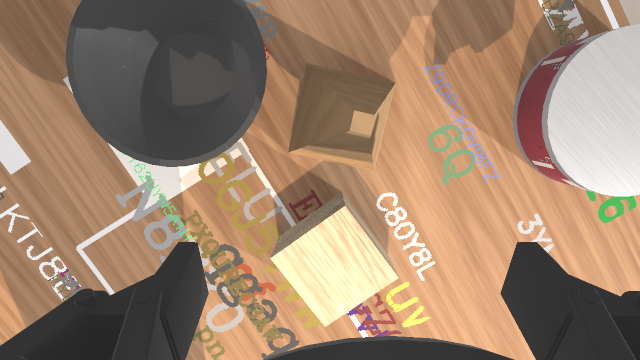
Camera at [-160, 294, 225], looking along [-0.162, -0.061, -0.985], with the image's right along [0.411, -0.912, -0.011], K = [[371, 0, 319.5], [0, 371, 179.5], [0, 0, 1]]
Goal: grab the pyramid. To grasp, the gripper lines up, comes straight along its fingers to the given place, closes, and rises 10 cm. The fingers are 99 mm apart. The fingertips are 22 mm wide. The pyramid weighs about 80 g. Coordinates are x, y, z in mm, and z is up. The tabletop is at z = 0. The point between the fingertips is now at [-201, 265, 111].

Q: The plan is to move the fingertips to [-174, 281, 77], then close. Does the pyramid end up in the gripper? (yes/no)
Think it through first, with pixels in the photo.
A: Open fingertips: [217, 161] and [464, 160]
Their height above the table: 77 mm
Way in: clear.
The fingers overlap it by 13 mm from their tips.
Width at the pads: 23 mm
Once gripped, the pads press on it about 15° from head-on.
Weight: about 80 g
Center of mass: [344, 119]
The pads can hold that.
Answer: yes
